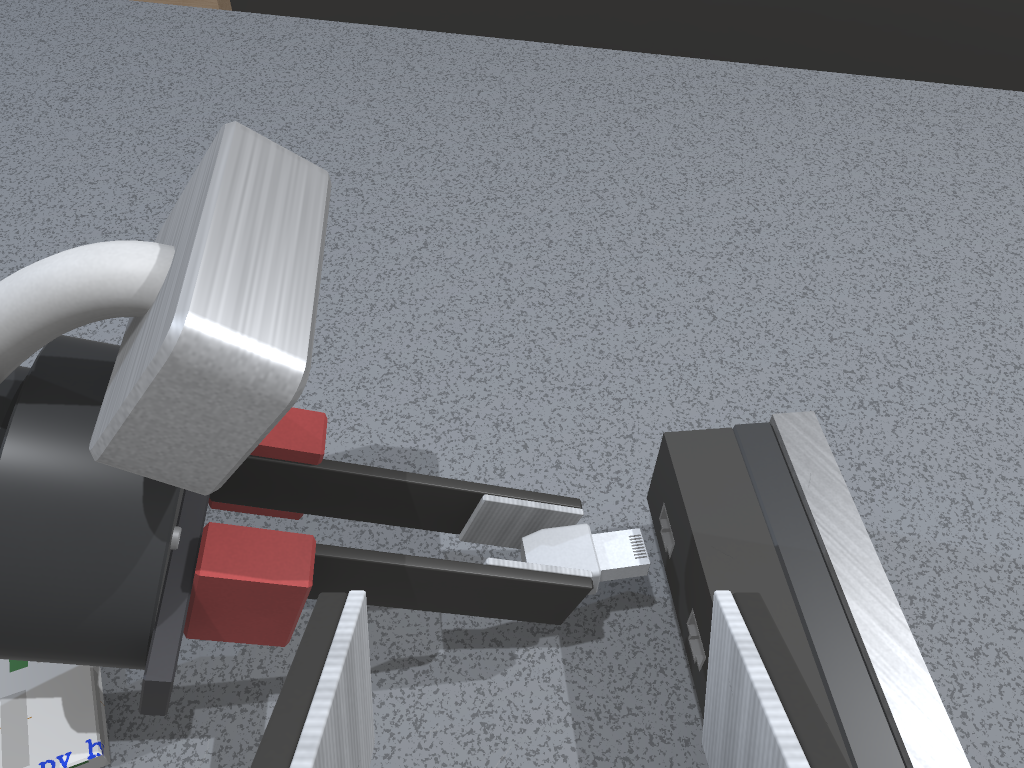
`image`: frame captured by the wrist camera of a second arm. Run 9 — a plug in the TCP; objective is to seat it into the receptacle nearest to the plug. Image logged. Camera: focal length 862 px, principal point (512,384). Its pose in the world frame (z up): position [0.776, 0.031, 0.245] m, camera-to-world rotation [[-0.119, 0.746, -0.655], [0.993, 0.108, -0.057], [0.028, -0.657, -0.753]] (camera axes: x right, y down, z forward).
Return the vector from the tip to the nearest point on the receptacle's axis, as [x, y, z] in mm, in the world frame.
[-6.8, -1.6, -1.3]

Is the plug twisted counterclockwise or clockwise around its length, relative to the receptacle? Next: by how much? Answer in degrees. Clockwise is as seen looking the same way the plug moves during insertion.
0 degrees

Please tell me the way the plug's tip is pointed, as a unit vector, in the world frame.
[-0.28, 0.96, 0.00]

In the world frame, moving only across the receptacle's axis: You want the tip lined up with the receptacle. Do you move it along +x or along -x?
-x

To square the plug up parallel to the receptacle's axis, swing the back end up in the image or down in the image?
up

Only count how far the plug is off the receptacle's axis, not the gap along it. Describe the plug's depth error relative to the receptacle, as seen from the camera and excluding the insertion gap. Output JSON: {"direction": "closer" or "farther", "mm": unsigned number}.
{"direction": "closer", "mm": 4.6}

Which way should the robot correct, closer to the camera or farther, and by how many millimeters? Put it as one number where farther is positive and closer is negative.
+4.6 mm

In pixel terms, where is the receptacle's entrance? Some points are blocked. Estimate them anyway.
(666,530)

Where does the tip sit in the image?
(643,551)

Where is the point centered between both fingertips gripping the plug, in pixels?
(572,561)

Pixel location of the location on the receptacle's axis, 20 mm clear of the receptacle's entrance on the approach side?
(599,536)

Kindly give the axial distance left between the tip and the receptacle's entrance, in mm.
8.6 mm

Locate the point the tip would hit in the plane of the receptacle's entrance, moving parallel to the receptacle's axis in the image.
(673,548)
